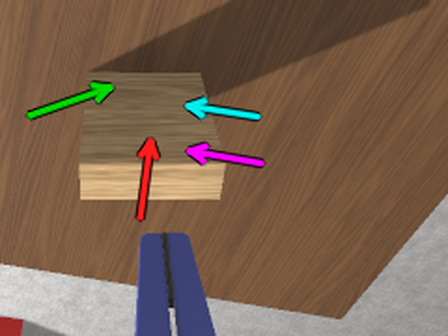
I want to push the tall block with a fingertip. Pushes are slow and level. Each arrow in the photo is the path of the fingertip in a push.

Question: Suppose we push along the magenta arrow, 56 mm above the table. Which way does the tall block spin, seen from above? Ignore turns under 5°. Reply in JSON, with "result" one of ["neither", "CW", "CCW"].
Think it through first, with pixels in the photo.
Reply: The push goes from [261, 163] to [190, 151].
In the photo, it goes mostly left.
The center of mass is at [146, 129]. Projected to the push's height, it's at [148, 144].
The push's line passes through the center of mass.
Pushing left, through the center of mass, slides it with almost no turn.
Answer: {"result": "neither"}
